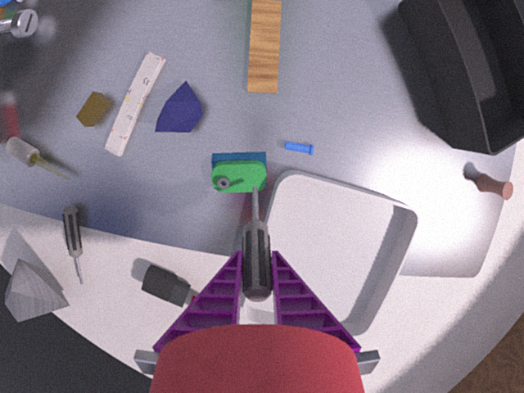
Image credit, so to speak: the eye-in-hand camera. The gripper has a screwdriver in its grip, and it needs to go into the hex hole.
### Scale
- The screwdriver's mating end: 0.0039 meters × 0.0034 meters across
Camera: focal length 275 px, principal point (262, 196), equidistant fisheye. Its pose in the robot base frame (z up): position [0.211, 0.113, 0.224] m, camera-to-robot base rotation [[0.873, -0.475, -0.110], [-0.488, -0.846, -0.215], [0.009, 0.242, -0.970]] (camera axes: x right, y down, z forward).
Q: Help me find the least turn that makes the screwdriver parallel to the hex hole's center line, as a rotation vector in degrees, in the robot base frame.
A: [-19, 9, 0]
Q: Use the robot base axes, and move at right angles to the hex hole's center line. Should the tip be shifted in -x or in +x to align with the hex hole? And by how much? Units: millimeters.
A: -x, 21.3 mm
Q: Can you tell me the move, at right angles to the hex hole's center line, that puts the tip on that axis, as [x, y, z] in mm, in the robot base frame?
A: [-21.3, 12.1, 0.2]
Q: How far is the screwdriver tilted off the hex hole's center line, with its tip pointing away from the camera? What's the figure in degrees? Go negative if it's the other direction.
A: -20
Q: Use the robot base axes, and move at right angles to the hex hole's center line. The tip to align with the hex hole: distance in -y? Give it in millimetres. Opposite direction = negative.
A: -12.1
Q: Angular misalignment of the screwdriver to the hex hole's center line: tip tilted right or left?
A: left
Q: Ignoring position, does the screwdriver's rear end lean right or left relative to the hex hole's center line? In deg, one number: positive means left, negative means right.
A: -5
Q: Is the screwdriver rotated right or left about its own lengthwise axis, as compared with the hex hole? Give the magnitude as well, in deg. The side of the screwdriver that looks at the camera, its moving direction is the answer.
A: Hard to tell from this view: probably between 20 degrees left and 30 degrees right. I'd look again from closer, or from another side.
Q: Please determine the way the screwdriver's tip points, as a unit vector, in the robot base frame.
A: [0.25, 0.50, -0.83]
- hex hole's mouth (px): (223, 183)
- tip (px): (254, 187)
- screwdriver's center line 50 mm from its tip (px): (256, 244)
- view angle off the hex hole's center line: 25 degrees
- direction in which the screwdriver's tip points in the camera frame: [-0.03, -0.74, 0.67]
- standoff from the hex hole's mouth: 6.8 mm
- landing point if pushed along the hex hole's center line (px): (255, 183)
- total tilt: 21 degrees
